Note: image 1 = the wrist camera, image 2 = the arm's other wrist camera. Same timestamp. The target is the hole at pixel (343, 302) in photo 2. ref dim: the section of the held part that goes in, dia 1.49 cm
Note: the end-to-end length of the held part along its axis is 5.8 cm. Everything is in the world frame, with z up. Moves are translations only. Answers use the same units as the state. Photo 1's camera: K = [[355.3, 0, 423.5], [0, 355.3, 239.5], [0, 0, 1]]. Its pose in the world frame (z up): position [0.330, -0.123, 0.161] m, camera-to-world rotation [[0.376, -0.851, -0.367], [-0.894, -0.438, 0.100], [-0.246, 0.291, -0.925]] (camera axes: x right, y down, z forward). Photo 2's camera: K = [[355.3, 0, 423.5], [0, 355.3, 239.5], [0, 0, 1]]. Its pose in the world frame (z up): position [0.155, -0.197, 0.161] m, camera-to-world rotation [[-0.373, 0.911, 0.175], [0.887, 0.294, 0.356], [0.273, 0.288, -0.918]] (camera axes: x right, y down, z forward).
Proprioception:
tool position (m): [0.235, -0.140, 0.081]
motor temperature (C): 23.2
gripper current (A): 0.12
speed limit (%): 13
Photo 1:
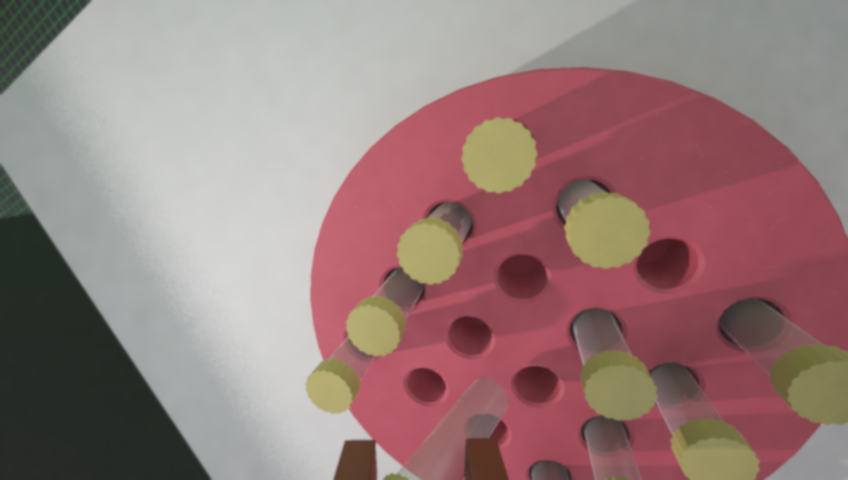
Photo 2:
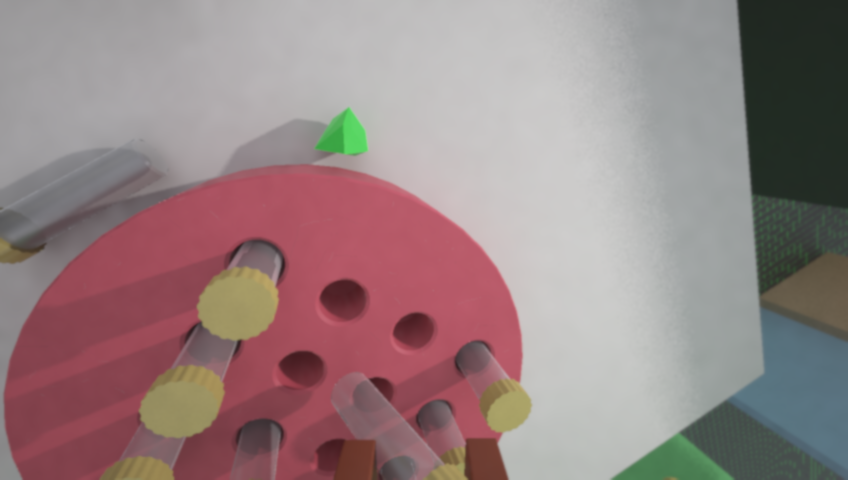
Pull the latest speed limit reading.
13%

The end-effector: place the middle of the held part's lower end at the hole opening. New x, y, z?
[0.207, -0.151, 0.070]

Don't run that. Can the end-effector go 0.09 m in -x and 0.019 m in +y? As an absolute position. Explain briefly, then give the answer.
Now at [0.235, -0.140, 0.081]
Move by [-0.090, 0.019, 0.000]
x: 0.235 - 0.090 = 0.145
y: -0.140 + 0.019 = -0.121
z: 0.081 + 0.000 = 0.081
So: [0.145, -0.121, 0.081]
